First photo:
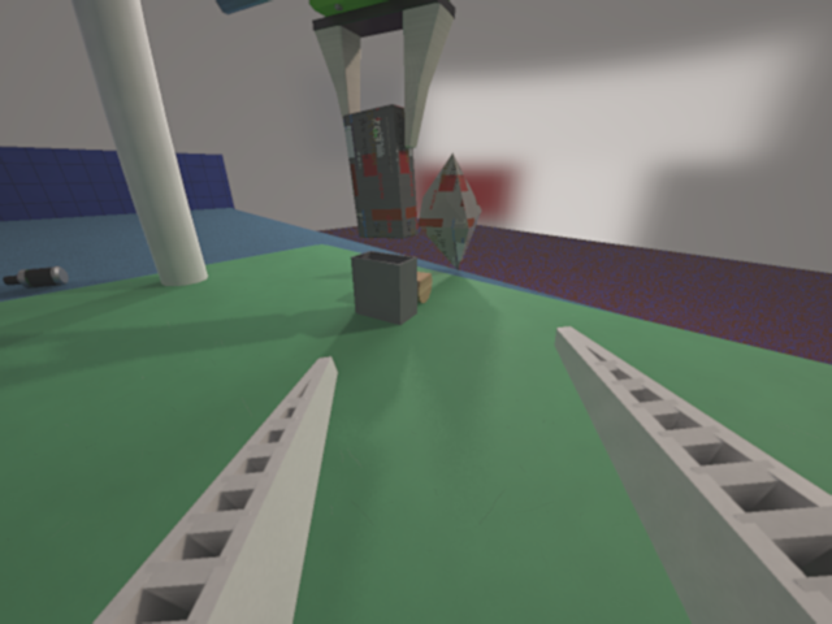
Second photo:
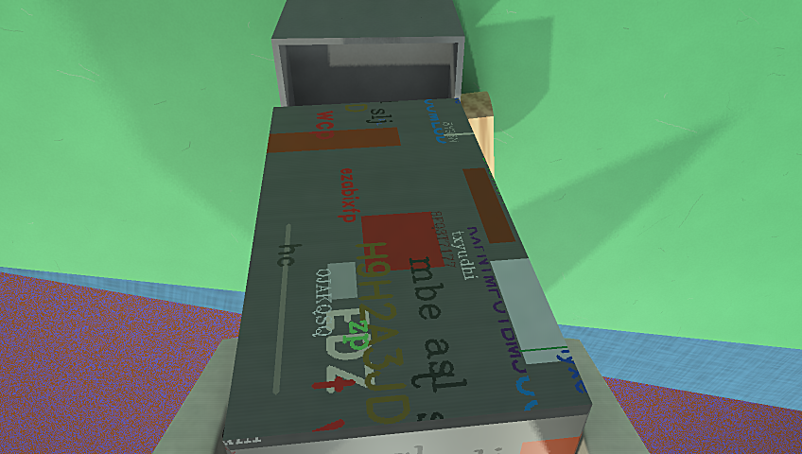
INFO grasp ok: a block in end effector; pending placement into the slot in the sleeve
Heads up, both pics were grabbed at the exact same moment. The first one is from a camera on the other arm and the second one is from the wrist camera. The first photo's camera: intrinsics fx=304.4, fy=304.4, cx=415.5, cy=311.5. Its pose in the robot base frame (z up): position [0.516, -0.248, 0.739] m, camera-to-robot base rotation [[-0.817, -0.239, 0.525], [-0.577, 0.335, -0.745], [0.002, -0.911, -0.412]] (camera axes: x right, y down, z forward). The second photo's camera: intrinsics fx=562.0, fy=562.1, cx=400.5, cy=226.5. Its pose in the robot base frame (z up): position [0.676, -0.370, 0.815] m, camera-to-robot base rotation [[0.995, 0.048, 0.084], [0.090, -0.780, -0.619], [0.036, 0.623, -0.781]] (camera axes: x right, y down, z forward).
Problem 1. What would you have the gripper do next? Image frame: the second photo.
Swing the block's back end 4° to the left, pivoting on its leading end. Shift the block 7 mm toward the viewer. Then push it straight in.

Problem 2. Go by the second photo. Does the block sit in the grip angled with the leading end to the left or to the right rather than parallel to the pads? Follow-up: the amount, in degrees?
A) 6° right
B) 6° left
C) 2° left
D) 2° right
B

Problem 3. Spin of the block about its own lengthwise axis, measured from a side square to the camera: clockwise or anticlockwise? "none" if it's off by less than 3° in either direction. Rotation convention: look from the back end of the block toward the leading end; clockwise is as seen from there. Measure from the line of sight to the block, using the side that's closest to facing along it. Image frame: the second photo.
clockwise
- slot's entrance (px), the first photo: (383, 257)
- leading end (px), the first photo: (388, 235)
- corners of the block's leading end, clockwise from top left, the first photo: (360, 237), (375, 233), (417, 234), (403, 238)
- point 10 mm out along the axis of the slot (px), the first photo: (383, 244)
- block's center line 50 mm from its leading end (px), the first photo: (381, 168)
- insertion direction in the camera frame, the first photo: [0.00, 0.91, 0.41]
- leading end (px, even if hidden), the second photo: (368, 142)
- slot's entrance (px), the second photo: (370, 88)
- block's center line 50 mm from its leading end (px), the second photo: (387, 282)
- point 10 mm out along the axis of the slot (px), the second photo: (370, 105)
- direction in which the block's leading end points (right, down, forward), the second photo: [-0.11, -0.61, 0.78]
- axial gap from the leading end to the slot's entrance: 16 mm
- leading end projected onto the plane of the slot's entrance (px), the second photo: (369, 112)
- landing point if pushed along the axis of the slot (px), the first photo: (389, 255)
